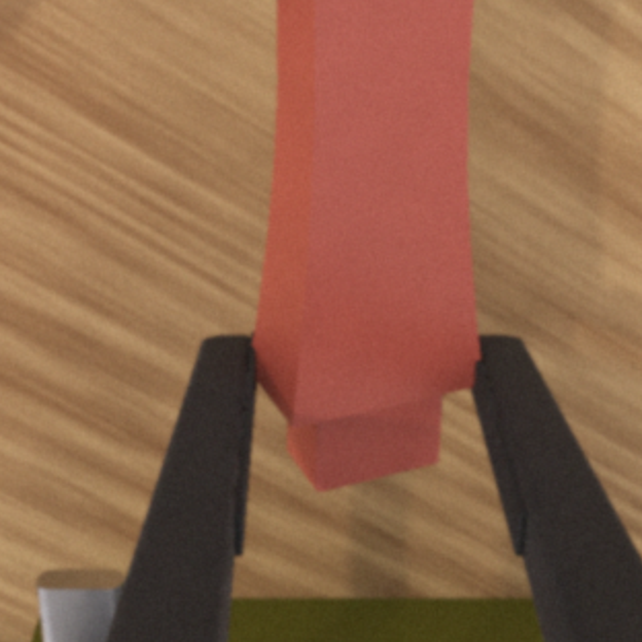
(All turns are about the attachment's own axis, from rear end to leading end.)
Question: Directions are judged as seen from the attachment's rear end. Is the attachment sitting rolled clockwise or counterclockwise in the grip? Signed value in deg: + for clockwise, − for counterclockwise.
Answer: -23
